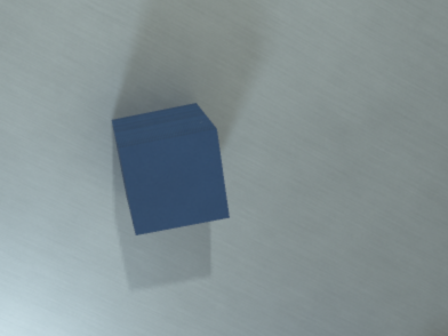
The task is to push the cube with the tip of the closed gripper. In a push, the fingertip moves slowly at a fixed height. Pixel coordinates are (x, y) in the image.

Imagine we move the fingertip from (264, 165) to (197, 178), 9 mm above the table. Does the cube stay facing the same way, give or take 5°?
No

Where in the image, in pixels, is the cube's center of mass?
(167, 166)
